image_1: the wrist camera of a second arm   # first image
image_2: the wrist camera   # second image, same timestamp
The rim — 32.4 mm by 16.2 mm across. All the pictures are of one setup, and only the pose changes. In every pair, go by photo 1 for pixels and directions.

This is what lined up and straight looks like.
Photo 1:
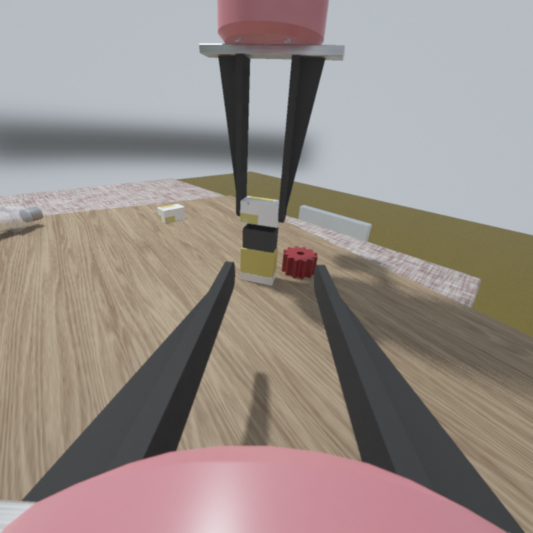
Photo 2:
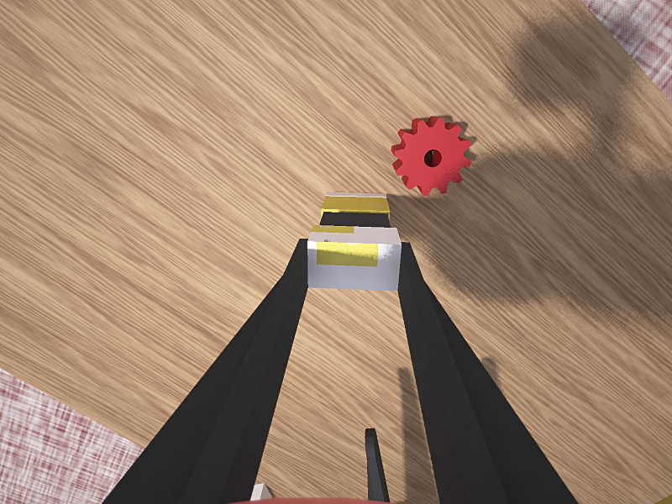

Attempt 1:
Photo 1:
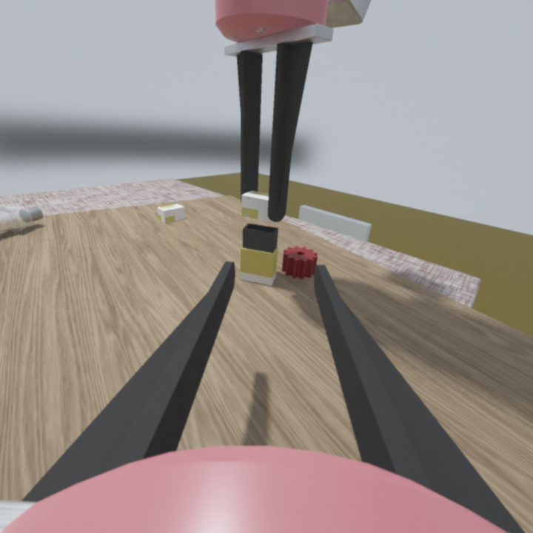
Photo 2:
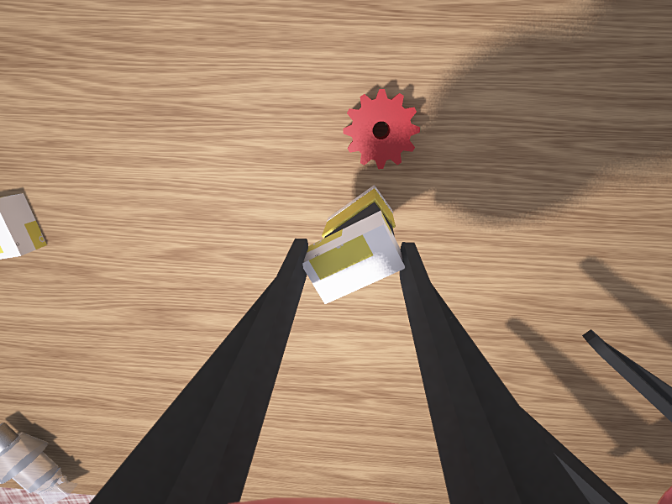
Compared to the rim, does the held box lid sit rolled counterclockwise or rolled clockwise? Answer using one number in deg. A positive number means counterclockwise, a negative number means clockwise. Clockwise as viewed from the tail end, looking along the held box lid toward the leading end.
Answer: -9
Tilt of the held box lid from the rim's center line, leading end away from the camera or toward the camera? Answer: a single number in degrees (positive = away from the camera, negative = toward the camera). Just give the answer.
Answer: 1
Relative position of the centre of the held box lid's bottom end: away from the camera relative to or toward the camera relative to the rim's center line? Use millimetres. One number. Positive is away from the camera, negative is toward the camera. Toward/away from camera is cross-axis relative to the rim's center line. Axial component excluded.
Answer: 2.3
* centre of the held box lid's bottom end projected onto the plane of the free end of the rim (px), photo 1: (262, 227)

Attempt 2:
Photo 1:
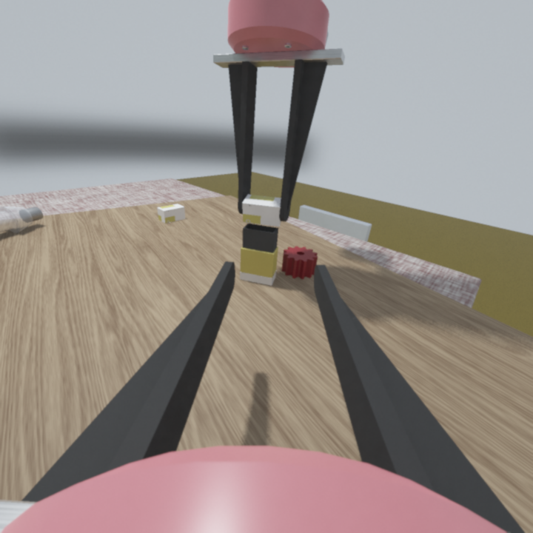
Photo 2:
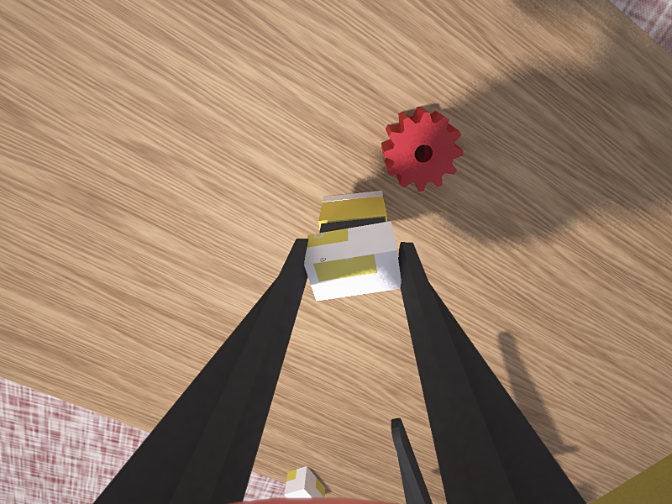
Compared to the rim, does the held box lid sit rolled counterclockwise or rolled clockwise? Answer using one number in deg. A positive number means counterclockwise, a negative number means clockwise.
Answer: 4
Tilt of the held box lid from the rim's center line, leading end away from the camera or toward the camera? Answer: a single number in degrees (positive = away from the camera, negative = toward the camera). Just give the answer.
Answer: 10
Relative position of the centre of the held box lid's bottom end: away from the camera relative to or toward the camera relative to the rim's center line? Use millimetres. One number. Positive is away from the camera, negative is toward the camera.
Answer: 6.9
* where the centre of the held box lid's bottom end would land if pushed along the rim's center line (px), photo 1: (262, 225)
